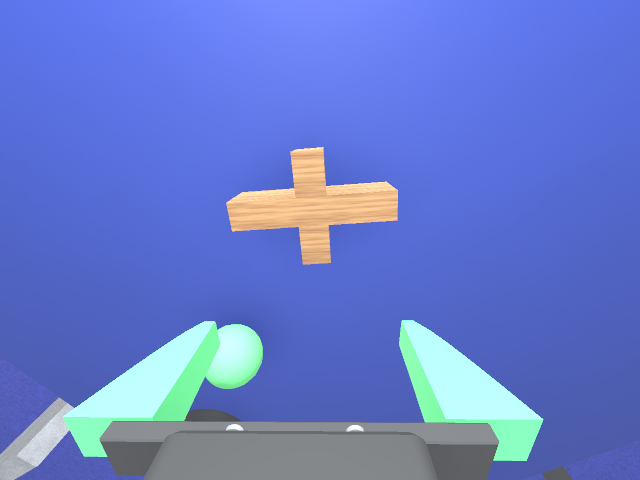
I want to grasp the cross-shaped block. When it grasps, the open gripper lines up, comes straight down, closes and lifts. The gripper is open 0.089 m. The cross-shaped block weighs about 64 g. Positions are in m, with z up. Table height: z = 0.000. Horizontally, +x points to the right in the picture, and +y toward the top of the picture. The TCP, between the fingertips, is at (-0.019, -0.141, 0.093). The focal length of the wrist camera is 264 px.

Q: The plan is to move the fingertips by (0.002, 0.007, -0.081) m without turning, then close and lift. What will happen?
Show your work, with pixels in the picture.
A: Open fingertips: (259, 253) and (375, 251)
Their height above the table: 0.012 m
Way in: clear.
The fingers overlap it by 0.022 m from their tips.
Width at the pads: 0.019 m
Once gripped, the pads press on it head-on.
Weight: about 64 g
Center of mass: (313, 205), 0.035 m horizontally from the middle of where it's gripped
The pads can hold that.
Answer: It's held firmly, and lifts cleanly.

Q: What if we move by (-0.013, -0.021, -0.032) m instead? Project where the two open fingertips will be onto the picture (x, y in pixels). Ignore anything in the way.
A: (221, 324) and (362, 323)

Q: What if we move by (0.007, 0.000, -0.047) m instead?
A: (256, 283) and (392, 282)

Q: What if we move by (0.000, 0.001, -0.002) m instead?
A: (218, 328) and (398, 327)

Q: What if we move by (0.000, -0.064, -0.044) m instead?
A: (252, 362) and (374, 362)
